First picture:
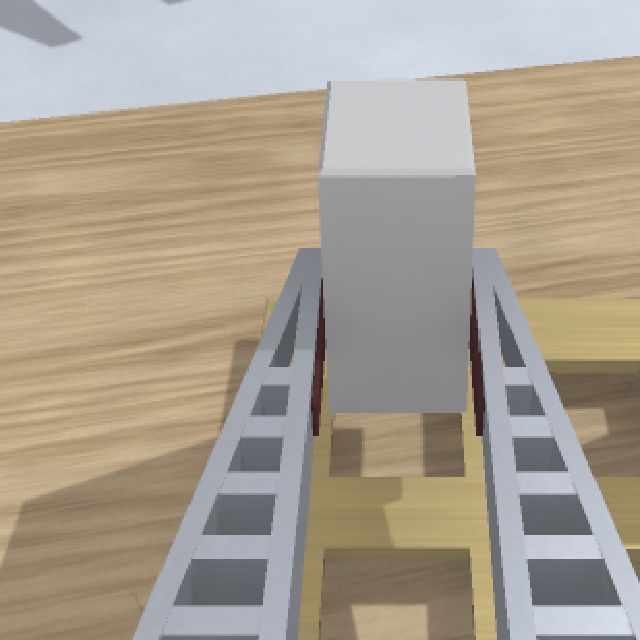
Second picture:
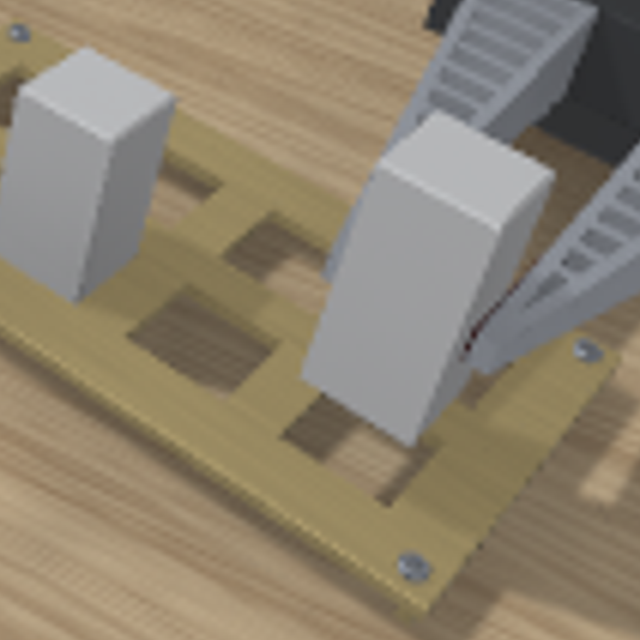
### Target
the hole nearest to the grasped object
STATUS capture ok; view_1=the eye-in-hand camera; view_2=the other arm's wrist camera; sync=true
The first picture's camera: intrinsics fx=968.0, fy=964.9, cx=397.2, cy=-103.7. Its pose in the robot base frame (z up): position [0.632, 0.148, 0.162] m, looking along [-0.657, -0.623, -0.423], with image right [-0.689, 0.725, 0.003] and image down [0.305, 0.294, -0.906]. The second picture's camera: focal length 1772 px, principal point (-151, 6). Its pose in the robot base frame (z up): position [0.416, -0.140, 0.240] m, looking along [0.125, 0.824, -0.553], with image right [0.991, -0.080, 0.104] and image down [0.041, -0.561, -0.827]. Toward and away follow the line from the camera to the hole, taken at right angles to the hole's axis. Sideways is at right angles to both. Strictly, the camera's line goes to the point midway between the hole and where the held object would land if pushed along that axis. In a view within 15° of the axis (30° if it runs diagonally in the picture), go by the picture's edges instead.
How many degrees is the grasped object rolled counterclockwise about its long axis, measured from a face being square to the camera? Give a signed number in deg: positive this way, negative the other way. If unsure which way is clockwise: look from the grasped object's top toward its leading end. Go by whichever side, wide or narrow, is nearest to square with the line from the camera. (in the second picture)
-13.6
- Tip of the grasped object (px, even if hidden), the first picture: (398, 356)
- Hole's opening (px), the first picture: (397, 414)
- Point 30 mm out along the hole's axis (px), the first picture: (397, 288)
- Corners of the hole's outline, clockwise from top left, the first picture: (336, 360), (457, 360), (465, 476), (329, 476)
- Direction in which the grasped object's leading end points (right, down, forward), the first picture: [0.00, 0.90, 0.43]
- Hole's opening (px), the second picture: (361, 438)
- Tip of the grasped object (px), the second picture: (382, 383)
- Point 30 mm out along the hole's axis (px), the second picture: (408, 316)
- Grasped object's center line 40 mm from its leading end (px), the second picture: (451, 209)
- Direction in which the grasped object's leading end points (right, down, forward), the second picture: [-0.11, 0.83, 0.55]
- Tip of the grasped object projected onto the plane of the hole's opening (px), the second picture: (360, 439)
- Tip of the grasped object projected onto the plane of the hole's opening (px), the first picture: (397, 413)
